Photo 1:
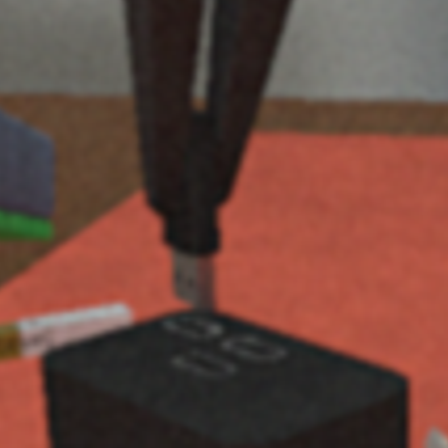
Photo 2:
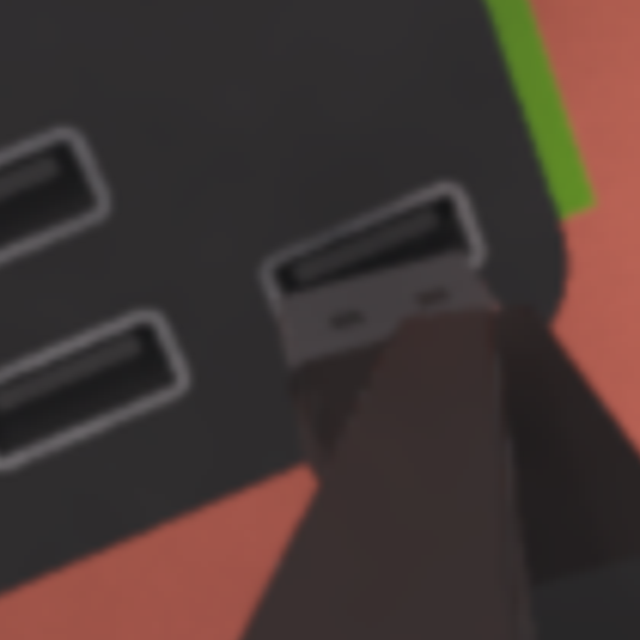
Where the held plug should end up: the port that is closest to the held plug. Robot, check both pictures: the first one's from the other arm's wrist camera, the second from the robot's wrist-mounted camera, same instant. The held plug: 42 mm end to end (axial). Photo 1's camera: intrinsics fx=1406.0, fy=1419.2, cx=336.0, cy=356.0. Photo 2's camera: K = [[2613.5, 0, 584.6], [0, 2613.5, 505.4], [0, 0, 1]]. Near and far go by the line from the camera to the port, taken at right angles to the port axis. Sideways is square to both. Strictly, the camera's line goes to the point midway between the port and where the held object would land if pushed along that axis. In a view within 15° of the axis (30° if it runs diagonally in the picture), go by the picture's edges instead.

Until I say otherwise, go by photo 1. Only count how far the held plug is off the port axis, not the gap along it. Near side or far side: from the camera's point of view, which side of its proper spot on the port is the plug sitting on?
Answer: Near side
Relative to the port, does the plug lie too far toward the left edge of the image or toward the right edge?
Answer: It lies too far toward the right edge.
